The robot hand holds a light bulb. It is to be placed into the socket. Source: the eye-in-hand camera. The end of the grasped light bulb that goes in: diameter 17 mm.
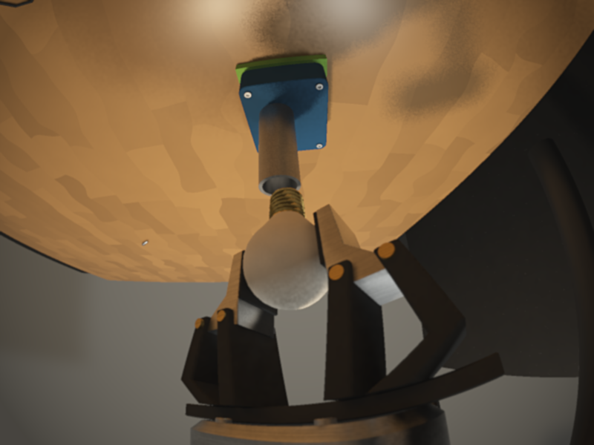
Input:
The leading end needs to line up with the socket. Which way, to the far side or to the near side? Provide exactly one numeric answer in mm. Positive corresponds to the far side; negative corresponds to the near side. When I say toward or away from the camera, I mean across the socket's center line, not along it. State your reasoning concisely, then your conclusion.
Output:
Leading end at (286, 199), socket at (279, 186)
Gap along the axis ≈ 9.6 mm
Pushed straight in, it lands at (285, 183)
Its miss has a component of 3.0 px to the near side
Scale that way ≈ 1.0 px/mm
Offset = 3.0 / 1.0 = 3.0 mm
So: 3.0

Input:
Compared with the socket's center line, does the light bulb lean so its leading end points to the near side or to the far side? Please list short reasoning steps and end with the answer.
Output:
If it were straight, the light bulb would be seen about 62° from end-on
It's seen about 41° from end-on
Its tail end leans 62 - 41 = 21° to the near side, so its leading end points to the far side
So: Far side

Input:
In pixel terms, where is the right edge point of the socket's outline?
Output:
(297, 185)

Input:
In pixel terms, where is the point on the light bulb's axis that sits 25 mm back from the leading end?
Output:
(288, 238)

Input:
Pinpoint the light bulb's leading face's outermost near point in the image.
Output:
(286, 187)

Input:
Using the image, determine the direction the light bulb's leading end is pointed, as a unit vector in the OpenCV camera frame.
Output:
[-0.06, -0.72, 0.69]

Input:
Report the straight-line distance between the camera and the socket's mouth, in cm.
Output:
13.2 cm

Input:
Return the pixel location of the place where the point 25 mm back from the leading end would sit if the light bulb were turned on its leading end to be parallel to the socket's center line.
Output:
(289, 248)
